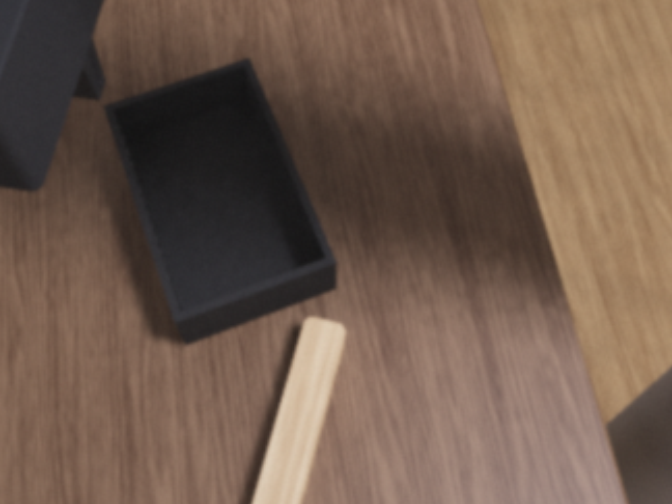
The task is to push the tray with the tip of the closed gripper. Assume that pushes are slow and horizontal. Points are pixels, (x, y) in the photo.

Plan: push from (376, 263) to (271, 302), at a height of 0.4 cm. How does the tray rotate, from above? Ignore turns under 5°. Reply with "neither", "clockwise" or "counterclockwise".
clockwise

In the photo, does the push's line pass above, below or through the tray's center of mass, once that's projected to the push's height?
Below it

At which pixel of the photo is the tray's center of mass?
(219, 200)

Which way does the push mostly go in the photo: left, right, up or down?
left
